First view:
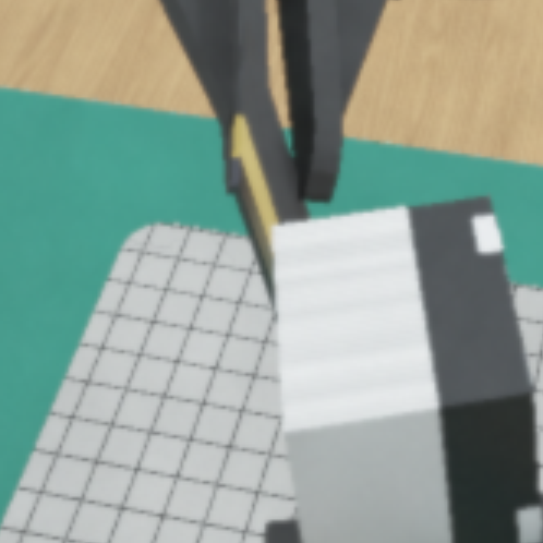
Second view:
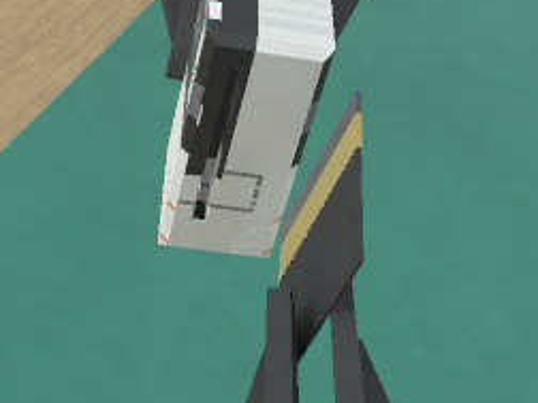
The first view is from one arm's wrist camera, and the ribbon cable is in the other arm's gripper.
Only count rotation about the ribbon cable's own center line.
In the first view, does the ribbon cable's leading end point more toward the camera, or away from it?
Toward
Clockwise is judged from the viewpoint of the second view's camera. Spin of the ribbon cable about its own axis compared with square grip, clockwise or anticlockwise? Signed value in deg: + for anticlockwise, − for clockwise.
-24.7
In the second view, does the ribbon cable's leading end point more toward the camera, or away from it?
Away
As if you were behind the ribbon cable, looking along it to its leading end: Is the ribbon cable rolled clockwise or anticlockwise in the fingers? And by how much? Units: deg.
24.7 degrees clockwise
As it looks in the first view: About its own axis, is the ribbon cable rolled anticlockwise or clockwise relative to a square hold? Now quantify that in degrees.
24.7 degrees anticlockwise
